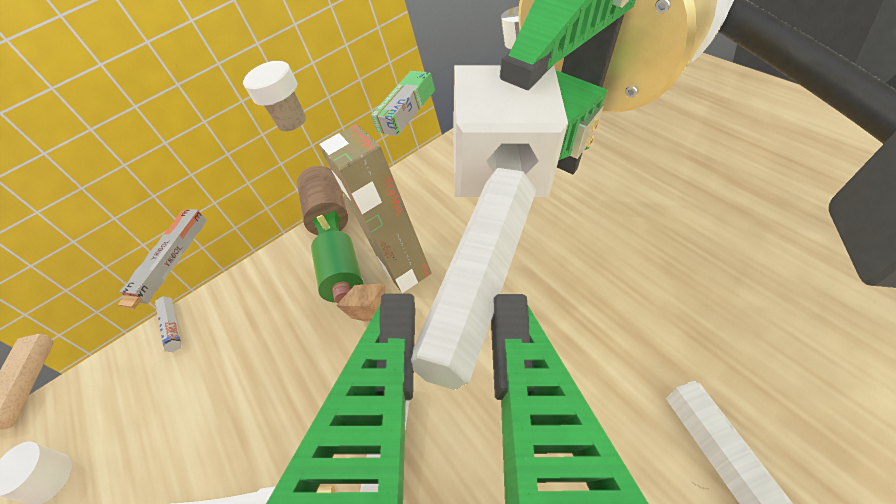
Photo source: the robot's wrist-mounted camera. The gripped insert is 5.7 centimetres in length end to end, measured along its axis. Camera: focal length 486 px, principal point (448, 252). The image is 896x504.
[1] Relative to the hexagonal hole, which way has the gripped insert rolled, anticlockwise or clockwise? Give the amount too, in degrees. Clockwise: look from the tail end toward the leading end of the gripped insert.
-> Anticlockwise, 8°
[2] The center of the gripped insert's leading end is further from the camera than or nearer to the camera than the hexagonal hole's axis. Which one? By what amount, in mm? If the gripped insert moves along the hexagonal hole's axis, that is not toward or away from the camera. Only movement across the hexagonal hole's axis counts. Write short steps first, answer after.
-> Leading end at (511, 185), hexagonal hole at (512, 161)
Gap along the axis ≈ 11.4 mm
Pushed straight in, it lands at (507, 156)
Its miss has a component of 5.3 px nearer to the camera
Scale that way ≈ 2.55 px/mm
Offset = 5.3 / 2.55 = 2.1 mm
So: Nearer, 2.1 mm
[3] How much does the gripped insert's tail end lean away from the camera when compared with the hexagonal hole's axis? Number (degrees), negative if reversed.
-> -4
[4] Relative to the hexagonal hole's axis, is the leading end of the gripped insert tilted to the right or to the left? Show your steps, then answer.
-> Leading end at (511, 185)
50 mm back along its center line: (448, 343)
If it were straight, that would be at (531, 357)
The difference has a component of 80.4 px to the left
At about 4.67 px/mm, that's 80.4 / 4.67 = 17.2 mm
Its tail end leans asin(17.2 / 50) = 20° that way, so its leading end points to the right
So: Right
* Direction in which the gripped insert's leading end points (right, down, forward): [0.34, -0.76, 0.56]
